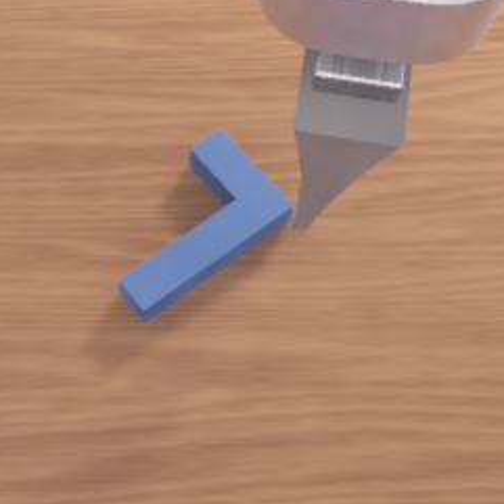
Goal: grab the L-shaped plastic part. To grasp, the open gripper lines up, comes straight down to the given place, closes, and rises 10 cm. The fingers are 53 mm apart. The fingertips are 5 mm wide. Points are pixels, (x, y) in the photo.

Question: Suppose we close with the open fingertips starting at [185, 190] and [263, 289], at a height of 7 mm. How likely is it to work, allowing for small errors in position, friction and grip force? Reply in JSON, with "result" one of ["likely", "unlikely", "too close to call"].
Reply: {"result": "likely"}
